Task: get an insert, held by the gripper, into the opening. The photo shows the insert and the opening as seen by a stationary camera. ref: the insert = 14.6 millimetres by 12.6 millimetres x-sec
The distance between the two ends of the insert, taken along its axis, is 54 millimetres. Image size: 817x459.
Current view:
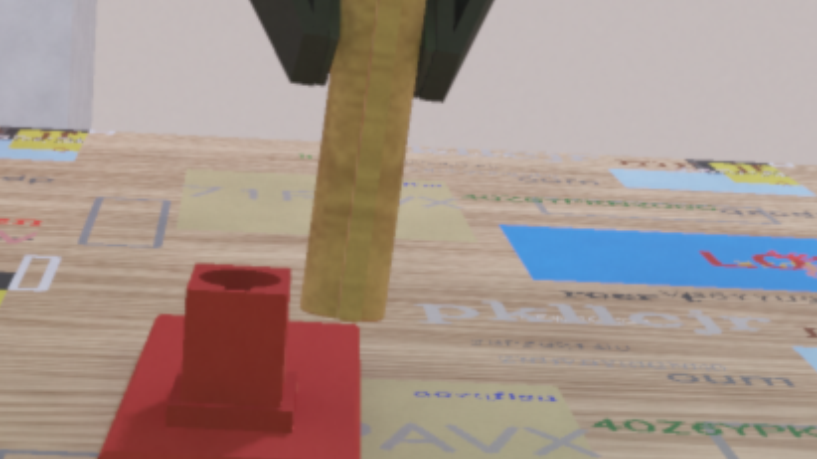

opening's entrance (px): [240, 278]
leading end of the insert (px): [341, 314]
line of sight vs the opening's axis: 77°
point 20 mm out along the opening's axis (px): [246, 158]
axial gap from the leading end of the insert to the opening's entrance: 4 mm
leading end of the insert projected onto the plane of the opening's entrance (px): [340, 339]
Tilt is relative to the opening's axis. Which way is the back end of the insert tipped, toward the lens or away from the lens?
Away from the lens
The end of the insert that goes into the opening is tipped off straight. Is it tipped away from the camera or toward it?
toward
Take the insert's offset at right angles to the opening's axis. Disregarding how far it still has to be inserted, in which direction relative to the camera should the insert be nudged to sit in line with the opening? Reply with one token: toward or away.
away
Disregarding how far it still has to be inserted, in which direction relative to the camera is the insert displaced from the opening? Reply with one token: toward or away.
toward
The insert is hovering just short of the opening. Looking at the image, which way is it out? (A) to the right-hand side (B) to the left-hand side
A
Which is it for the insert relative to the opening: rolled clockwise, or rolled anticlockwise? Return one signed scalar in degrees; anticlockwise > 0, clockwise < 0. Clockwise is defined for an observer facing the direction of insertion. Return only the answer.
7
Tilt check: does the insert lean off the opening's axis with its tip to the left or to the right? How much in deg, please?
4° left
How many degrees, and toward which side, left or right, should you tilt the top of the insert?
4 degrees, left
